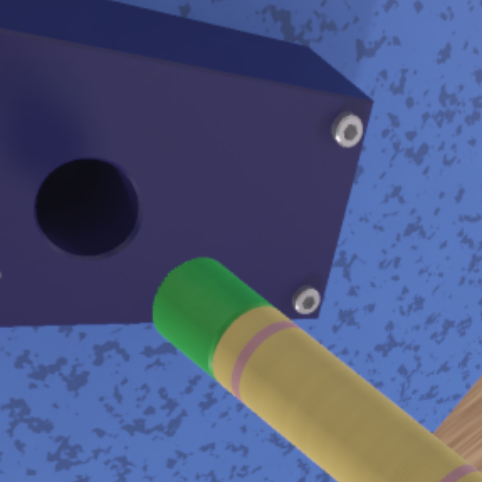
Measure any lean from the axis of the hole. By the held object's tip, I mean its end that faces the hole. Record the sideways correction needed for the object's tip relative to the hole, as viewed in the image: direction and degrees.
Right, 7°
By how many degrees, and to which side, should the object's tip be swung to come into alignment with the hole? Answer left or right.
7 degrees, right
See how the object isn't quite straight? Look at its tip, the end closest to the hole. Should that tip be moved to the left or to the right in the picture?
Right
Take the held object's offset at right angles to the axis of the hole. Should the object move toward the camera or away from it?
toward
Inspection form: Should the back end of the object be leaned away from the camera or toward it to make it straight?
The back end should be leaned 10° toward the camera.
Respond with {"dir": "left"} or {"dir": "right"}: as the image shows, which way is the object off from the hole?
{"dir": "right"}
